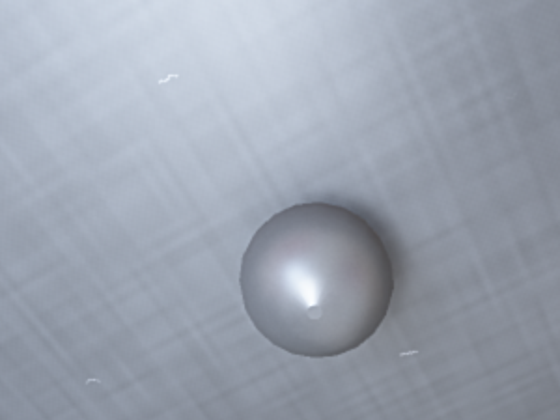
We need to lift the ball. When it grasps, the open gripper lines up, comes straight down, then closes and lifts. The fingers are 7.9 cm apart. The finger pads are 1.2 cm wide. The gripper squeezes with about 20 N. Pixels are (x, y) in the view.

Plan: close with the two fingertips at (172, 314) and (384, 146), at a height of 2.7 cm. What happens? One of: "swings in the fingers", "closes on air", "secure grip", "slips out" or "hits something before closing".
slips out
